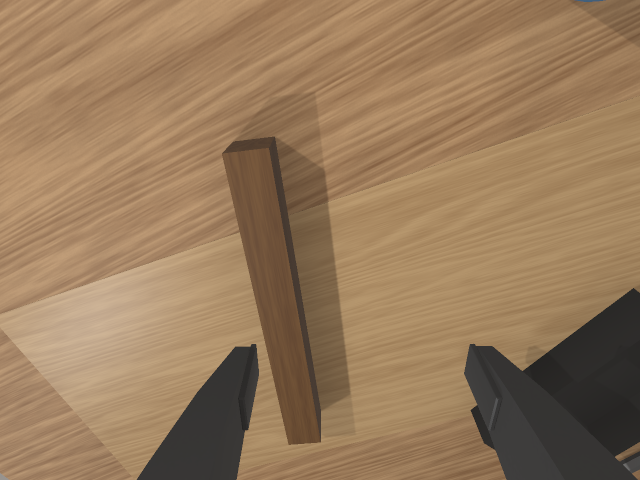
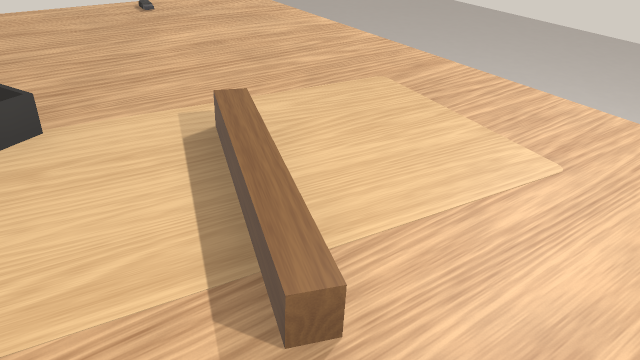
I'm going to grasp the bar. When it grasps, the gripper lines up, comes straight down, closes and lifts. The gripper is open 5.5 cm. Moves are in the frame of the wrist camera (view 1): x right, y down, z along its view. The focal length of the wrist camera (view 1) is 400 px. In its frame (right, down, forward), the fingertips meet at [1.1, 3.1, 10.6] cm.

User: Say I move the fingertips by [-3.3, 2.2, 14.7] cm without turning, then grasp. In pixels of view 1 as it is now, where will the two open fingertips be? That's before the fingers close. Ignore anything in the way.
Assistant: [241, 324] and [328, 324]

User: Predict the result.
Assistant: It's held firmly, and lifts cleanly.
